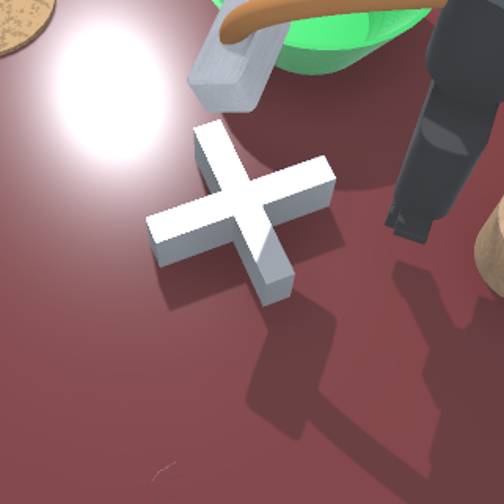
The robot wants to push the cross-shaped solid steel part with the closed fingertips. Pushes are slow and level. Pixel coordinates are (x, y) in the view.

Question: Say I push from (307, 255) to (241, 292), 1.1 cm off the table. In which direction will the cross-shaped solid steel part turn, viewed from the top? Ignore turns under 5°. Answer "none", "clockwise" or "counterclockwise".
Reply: clockwise
